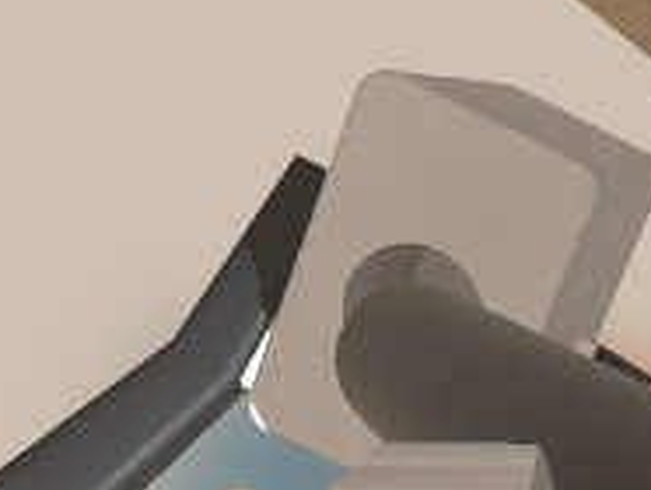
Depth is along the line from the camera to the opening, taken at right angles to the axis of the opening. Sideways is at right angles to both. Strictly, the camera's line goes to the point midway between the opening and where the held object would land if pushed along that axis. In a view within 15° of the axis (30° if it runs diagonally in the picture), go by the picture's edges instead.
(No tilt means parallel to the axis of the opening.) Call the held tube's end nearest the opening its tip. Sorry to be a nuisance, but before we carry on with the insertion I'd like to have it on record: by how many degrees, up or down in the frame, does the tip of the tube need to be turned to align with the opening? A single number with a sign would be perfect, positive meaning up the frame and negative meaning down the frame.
-11°
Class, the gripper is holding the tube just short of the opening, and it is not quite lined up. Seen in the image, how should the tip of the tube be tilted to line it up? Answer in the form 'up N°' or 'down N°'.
down 11°
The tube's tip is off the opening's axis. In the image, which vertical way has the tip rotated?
Up
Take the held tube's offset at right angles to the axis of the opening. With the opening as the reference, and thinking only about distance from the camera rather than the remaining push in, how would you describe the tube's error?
Closer to the camera than the target
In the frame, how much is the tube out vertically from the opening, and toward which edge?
4.0 mm, toward the bottom edge
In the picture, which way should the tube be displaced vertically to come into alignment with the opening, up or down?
Up
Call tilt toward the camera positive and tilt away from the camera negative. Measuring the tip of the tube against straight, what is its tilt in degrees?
-25°
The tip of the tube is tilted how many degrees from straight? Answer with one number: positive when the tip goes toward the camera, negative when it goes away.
-25°
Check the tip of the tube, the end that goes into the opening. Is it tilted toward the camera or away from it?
Away from it
